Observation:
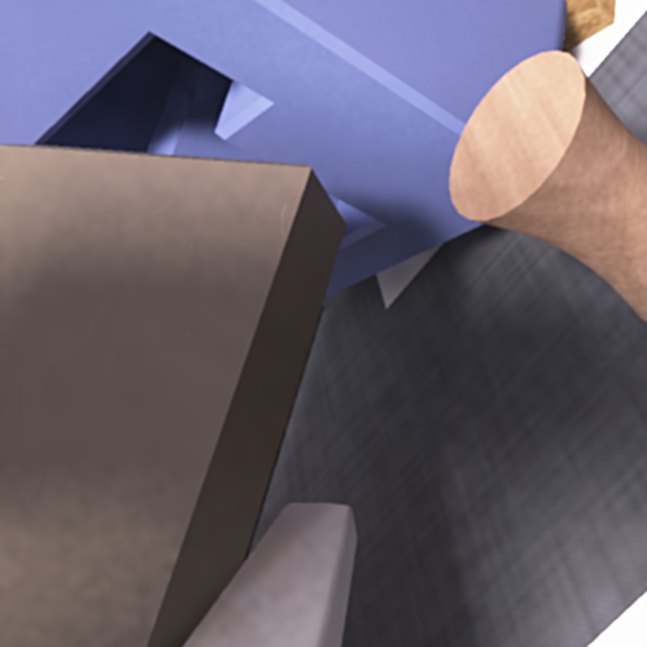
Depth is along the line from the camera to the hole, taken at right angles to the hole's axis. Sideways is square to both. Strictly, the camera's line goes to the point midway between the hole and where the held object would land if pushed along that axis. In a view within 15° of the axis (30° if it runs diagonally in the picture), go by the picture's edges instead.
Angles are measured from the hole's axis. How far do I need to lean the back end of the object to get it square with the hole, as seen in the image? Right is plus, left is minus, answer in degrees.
3°
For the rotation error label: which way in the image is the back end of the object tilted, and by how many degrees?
Left, 3°
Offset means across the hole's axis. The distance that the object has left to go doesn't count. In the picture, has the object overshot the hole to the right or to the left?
It has overshot to the right.
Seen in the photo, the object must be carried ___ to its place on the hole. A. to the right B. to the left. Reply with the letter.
B
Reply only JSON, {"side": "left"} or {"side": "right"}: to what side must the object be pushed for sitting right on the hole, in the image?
{"side": "left"}
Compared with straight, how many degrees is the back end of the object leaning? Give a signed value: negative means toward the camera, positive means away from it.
+2°
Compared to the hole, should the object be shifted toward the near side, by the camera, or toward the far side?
Toward the far side, 1 mm.
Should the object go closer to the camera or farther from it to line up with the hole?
Farther
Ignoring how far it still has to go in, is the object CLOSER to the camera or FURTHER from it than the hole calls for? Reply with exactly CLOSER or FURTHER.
CLOSER
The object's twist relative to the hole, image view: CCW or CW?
CW
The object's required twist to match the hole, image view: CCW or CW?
CCW
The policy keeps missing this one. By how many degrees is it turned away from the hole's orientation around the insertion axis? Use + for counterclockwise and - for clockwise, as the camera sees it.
-38°
